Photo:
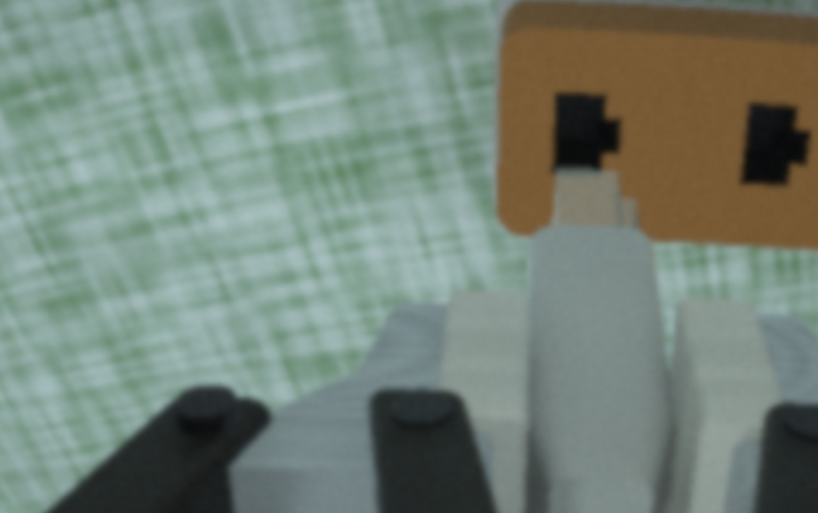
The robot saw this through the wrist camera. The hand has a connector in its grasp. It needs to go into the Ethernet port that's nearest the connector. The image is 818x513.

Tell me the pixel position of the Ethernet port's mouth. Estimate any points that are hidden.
(578, 134)
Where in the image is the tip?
(583, 214)
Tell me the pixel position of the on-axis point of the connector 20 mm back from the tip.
(589, 318)
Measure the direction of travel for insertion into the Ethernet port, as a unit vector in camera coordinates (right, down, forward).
[0.03, -0.58, 0.81]
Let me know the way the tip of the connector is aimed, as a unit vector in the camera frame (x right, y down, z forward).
[0.03, -0.70, 0.72]
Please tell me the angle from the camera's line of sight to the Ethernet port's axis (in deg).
19
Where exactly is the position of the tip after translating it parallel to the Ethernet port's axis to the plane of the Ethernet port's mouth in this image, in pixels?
(575, 127)
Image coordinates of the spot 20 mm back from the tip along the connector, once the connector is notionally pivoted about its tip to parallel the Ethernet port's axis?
(591, 293)
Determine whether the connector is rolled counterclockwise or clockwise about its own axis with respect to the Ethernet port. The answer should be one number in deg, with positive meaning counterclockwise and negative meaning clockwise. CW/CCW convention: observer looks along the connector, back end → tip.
0
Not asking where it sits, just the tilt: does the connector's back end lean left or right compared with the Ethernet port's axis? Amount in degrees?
1° left
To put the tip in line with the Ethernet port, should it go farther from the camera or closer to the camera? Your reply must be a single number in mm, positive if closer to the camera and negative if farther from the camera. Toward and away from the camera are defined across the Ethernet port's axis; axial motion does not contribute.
-1
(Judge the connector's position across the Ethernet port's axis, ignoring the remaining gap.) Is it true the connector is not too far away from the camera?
Yes
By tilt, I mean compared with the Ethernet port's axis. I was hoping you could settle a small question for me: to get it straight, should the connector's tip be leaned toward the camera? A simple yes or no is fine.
No
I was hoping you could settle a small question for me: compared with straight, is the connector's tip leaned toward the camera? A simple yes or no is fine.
Yes
